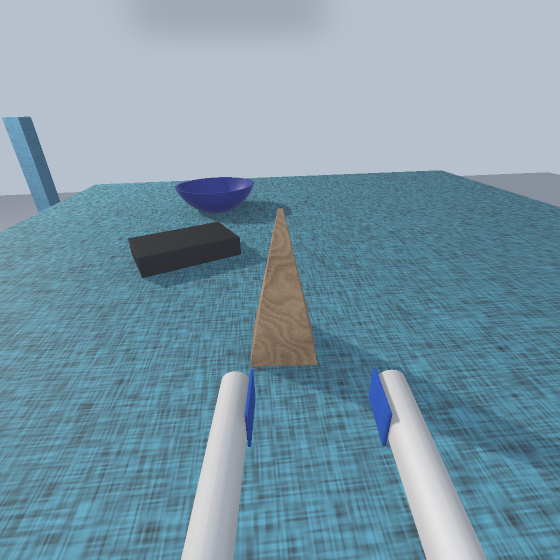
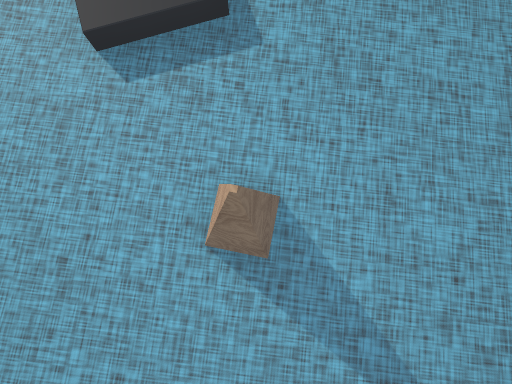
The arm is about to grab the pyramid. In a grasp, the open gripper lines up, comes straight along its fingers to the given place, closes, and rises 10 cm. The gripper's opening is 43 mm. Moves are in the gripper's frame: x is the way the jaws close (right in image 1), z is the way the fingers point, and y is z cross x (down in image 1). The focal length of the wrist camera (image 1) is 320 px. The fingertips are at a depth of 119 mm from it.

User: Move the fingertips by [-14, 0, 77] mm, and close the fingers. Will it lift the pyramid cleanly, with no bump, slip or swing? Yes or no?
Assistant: No

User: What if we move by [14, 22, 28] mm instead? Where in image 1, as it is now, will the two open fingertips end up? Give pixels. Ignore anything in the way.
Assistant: [290, 372] and [380, 371]

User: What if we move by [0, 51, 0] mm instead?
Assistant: [261, 466] and [357, 466]

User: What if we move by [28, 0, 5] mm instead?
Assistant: [327, 372] and [440, 371]

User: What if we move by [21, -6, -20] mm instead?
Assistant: [317, 419] and [459, 418]
